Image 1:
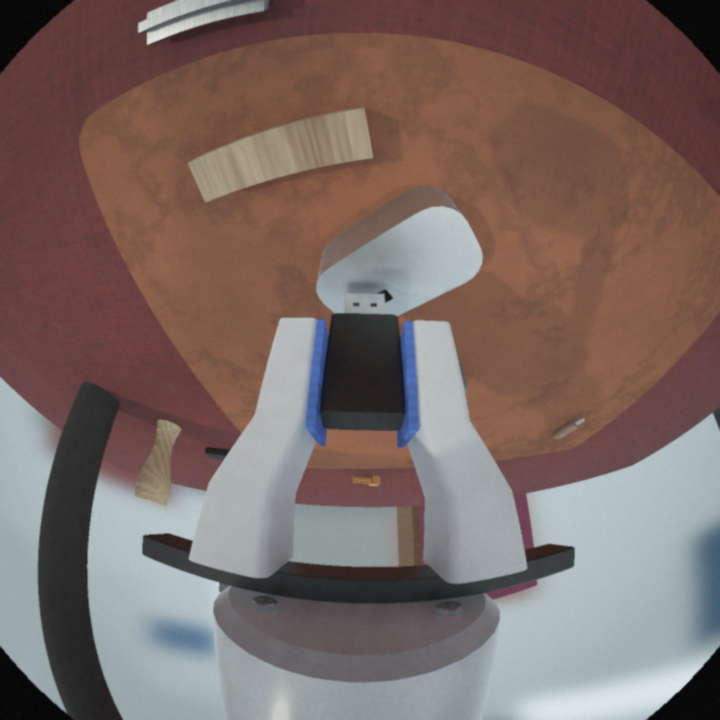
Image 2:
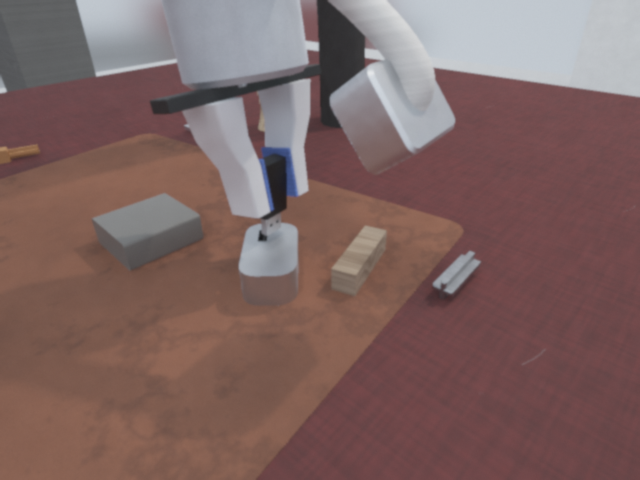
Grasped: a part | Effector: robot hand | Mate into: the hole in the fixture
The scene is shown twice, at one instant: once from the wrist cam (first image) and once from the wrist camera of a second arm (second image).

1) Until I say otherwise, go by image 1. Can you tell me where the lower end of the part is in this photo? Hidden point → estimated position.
x=365, y=298
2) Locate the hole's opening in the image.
x=374, y=302
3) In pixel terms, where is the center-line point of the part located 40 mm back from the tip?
x=362, y=410
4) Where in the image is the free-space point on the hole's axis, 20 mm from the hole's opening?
x=376, y=347
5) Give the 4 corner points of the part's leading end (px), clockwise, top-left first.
x=346, y=292, x=384, y=293, x=383, y=304, x=346, y=303
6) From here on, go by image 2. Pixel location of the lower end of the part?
x=271, y=230
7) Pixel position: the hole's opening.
x=263, y=235
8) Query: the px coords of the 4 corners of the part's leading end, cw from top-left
x=261, y=233, x=275, y=225, x=281, y=227, x=267, y=236
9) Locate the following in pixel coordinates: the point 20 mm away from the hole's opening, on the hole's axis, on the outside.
x=260, y=204
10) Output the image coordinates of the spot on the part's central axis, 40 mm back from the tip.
x=269, y=165
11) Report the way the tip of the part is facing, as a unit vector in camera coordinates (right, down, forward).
[-0.03, 0.85, 0.53]
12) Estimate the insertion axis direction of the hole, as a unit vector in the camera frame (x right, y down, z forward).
[0.01, 0.85, 0.53]
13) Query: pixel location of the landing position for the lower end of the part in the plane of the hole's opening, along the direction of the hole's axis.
x=271, y=235
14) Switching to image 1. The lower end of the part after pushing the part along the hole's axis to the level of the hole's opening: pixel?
x=365, y=292
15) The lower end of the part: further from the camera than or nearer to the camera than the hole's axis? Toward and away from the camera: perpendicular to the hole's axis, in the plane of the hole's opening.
nearer
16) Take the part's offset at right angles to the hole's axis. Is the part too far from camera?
No
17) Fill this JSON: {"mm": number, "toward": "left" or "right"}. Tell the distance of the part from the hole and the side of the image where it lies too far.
{"mm": 3, "toward": "left"}
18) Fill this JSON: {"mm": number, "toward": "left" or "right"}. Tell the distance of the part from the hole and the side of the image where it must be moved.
{"mm": 3, "toward": "right"}
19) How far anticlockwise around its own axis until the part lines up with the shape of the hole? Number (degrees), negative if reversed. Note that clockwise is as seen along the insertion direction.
37
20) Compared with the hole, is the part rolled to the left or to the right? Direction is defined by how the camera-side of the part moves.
right
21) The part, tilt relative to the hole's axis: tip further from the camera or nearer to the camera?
further
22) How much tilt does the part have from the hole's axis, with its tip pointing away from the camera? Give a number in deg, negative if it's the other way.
2
